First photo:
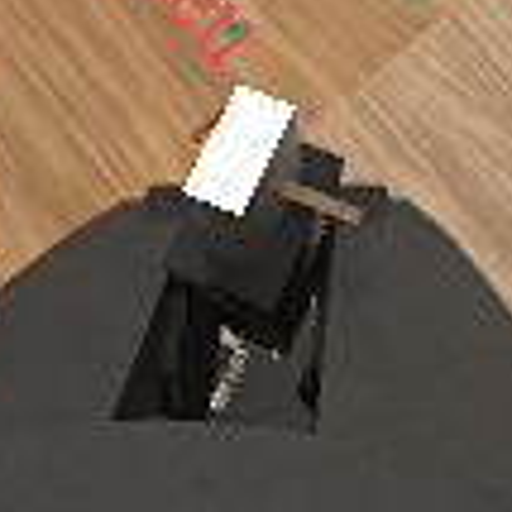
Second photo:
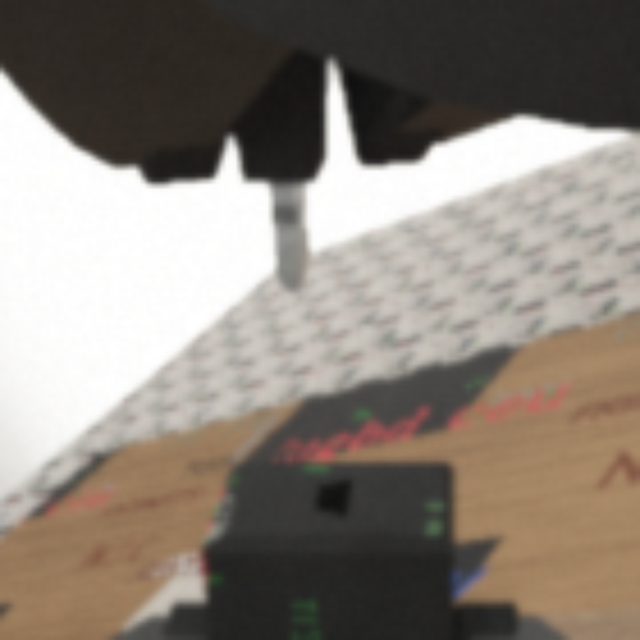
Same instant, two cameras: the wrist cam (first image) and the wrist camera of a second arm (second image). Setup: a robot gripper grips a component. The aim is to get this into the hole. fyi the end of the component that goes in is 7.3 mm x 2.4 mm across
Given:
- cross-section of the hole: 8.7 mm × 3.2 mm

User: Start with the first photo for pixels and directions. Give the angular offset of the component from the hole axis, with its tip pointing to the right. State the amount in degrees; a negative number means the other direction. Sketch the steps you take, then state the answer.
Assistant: Tip at (284, 335)
50 mm back along its center line: (240, 153)
If it were straight, that would be at (239, 151)
The difference has a component of 1.1 px to the right
At about 12.68 px/mm, that's 1.1 / 12.68 = 0.1 mm
Its tail end leans asin(0.1 / 50) = 0° that way
Final answer: 0
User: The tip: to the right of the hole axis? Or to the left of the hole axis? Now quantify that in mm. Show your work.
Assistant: Tip at (284, 335), hole at (314, 380)
Gap along the axis ≈ 20.6 mm
Pushed straight in, it lands at (295, 381)
Its miss has a component of 18.9 px to the left
Scale that way ≈ 7.77 px/mm
Offset = 18.9 / 7.77 = 2.4 mm
Final answer: left, 2.4 mm
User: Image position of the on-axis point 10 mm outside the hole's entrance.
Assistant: (310, 358)
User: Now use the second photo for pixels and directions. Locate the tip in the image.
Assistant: (293, 285)
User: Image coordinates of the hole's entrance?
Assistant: (333, 497)
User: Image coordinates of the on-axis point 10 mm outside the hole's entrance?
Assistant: (327, 397)
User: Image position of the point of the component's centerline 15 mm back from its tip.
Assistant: (280, 96)
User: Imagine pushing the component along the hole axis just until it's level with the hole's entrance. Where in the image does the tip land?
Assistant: (309, 501)
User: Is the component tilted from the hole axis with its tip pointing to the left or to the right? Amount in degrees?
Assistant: 0 degrees
